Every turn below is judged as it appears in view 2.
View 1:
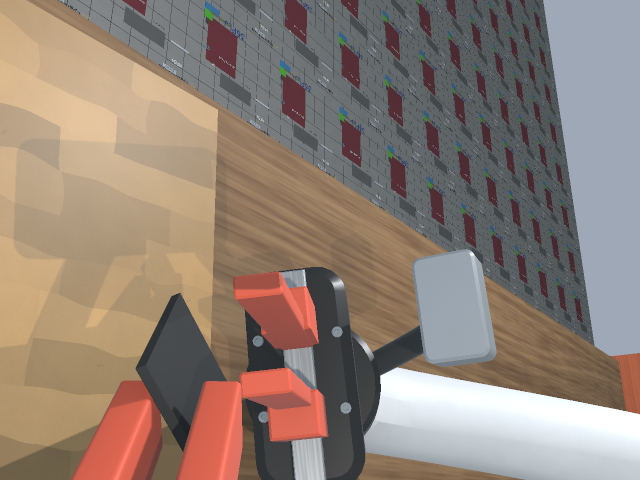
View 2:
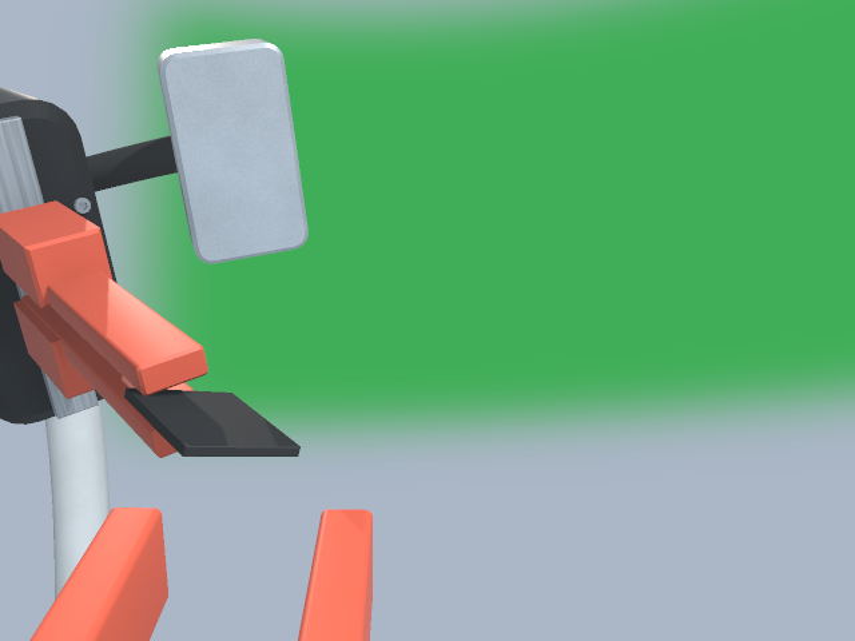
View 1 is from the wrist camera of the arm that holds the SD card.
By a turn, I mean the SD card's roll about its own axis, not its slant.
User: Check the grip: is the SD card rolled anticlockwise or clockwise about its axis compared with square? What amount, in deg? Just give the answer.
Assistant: clockwise, 24 degrees
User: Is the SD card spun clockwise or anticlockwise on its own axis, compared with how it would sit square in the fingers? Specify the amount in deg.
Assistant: clockwise, 24 degrees
